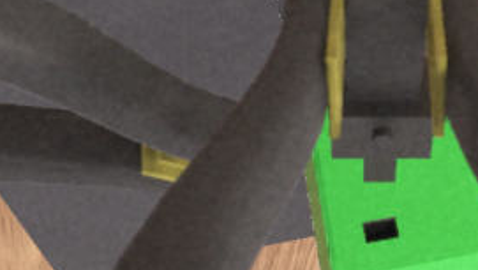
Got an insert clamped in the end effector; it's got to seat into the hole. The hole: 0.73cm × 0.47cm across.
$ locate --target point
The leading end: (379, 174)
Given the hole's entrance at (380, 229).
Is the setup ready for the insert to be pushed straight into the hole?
No. Turn the insert 10.4° anticlockwise, as seen from its back end. Then push it straight in.
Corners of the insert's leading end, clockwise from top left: (363, 165), (395, 165), (395, 183), (363, 183)
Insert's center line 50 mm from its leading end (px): (384, 29)
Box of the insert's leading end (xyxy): [363, 165, 395, 183]
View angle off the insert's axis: 30.0°
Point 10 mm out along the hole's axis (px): (380, 209)
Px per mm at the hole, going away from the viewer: 3.9
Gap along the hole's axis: 26 mm
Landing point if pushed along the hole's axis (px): (380, 230)
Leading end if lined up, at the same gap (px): (379, 174)
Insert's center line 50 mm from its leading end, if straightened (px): (376, 29)
